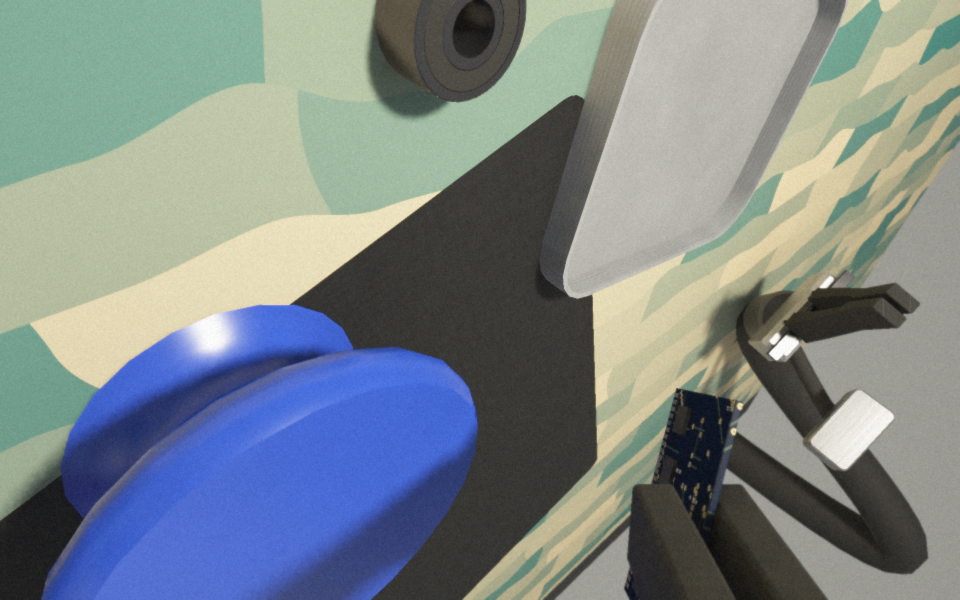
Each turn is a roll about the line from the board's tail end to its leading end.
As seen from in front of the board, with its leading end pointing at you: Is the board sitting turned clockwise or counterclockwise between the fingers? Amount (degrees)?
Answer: 16° counterclockwise
